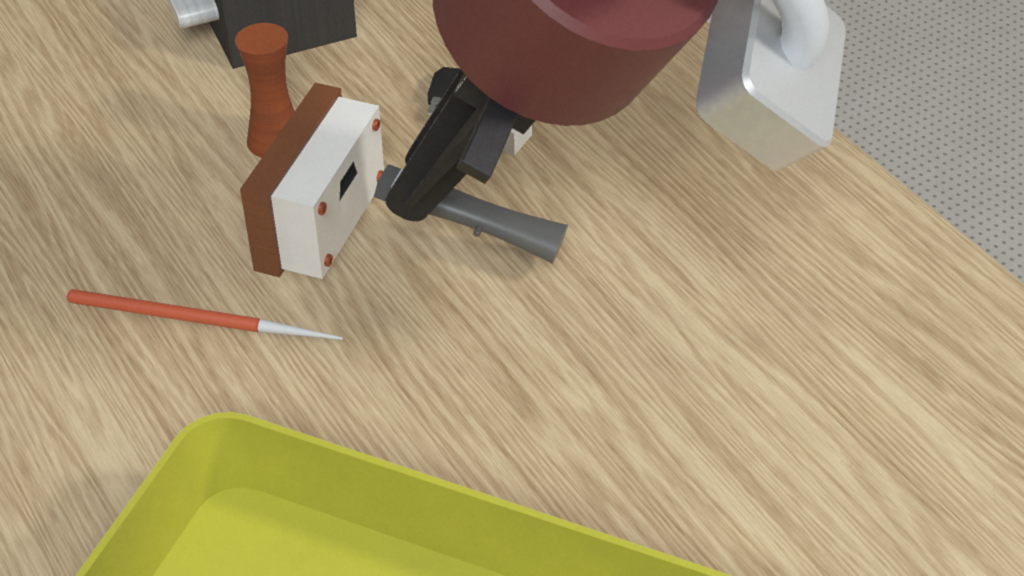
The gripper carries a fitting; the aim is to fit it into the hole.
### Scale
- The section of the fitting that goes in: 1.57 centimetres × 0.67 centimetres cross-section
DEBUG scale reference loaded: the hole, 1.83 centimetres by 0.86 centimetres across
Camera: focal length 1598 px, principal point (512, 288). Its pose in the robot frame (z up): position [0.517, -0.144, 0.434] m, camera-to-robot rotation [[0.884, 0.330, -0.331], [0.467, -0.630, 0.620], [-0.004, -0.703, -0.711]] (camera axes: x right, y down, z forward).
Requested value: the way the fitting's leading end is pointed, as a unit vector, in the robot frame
[-0.97, -0.17, 0.19]

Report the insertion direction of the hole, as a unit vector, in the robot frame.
[-0.99, -0.15, 0.00]

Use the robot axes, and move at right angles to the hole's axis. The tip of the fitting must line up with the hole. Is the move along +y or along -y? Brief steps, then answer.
Move down in the image ≈ 3.3 mm, along [0.10, -0.69, -0.71]
Move farther from the camera ≈ -3.2 mm, along [-0.11, 0.71, -0.70]
y: 3.3 × -0.69 + -3.2 × 0.71 = -4.5 mm
=> -y

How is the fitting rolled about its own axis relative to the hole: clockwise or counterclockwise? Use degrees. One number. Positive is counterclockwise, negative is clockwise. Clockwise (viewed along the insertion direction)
-1

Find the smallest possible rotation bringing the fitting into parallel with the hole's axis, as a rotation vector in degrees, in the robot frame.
[2, -11, -1]

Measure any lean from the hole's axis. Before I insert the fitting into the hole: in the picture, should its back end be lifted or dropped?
Lifted

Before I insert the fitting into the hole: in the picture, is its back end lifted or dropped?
Dropped

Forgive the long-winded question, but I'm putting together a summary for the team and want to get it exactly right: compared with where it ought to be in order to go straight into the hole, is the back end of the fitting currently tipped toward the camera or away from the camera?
Away

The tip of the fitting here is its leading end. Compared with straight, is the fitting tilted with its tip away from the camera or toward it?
It's tilted with its tip toward the camera.

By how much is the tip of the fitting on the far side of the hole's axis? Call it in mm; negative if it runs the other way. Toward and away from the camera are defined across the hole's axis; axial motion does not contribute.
3.2

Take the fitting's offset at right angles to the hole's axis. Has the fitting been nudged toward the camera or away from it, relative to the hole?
Away from it

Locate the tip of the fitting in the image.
(381, 178)

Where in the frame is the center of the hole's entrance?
(347, 179)

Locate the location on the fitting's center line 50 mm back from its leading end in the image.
(500, 222)

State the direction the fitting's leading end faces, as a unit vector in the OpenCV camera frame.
[-0.93, -0.35, 0.08]

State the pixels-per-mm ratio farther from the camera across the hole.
0.9

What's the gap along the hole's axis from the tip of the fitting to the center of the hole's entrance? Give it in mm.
12.5 mm

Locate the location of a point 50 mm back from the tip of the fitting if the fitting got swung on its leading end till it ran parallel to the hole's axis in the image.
(501, 206)

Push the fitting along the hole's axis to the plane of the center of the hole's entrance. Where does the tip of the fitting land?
(352, 171)

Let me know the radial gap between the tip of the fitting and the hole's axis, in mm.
4.6 mm
